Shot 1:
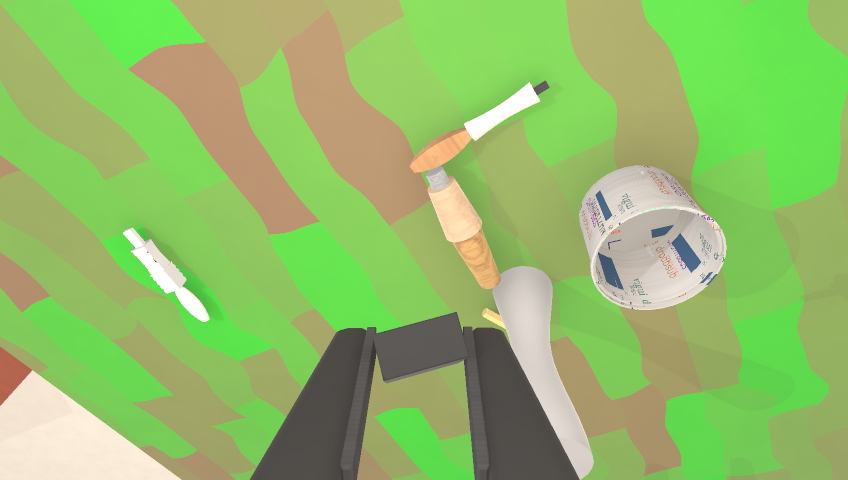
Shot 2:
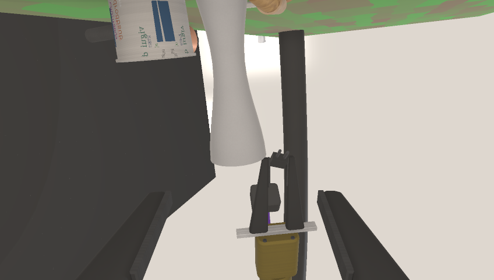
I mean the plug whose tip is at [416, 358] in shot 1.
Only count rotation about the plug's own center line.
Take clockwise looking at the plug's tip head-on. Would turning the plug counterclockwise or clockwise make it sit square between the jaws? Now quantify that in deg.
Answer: 15° counterclockwise
